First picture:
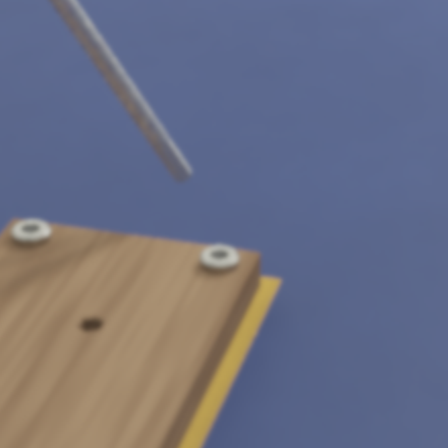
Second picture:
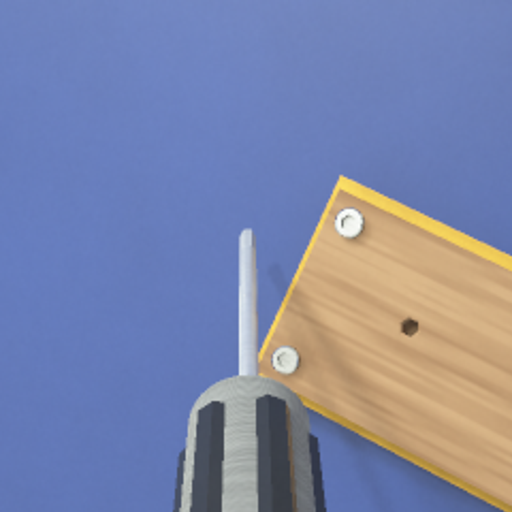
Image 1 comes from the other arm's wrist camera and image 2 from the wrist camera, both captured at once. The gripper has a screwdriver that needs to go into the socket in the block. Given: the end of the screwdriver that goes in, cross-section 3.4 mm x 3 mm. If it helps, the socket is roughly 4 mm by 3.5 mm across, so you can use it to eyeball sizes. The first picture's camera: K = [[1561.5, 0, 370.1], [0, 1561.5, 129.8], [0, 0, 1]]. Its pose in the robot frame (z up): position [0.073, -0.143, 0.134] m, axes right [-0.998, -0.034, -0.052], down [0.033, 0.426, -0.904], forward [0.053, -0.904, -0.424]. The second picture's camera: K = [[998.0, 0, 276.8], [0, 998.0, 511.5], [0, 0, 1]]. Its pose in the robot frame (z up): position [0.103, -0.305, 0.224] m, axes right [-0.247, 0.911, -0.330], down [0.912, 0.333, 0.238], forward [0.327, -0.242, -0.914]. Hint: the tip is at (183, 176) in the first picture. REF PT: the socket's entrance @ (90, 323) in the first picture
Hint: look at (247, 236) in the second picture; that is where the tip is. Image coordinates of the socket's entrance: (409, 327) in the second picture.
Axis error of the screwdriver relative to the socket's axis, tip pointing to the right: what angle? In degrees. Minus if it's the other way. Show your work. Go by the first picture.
Tip at (183, 176)
30 mm back along its center line: (107, 66)
If it were straight, that would be at (181, 15)
The difference has a component of 75.2 px to the left
At about 6.24 px/mm, that's 75.2 / 6.24 = 12.1 mm
Its tail end leans asin(12.1 / 30) = 24° that way, so its tip points to the right
So: 24
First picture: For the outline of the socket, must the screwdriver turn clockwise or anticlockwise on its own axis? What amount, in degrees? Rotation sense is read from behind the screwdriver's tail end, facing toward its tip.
Can't tell exactly from this view: probably between 47° clockwise and 15° clockwise. A closer look or another angle would help.
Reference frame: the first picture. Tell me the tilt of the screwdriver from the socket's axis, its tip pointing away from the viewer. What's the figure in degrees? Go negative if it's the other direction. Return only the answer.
21
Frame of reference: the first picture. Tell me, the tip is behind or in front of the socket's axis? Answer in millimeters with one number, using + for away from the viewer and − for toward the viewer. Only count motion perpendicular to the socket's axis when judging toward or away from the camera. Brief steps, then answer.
Tip at (183, 176), socket at (90, 323)
Gap along the axis ≈ 5.3 mm
Pushed straight in, it lands at (184, 203)
Its miss has a component of 116.1 px away from the viewer
Scale that way ≈ 3.15 px/mm
Offset = 116.1 / 3.15 = 36.9 mm
So: 36.9
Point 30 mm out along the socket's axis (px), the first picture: (82, 148)
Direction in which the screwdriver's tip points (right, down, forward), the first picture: [0.32, 0.60, 0.73]
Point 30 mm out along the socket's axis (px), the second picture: (382, 325)
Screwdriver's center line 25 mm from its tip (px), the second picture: (248, 280)
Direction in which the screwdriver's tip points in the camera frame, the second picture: [-0.03, -0.58, 0.81]
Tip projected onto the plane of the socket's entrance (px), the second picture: (255, 238)
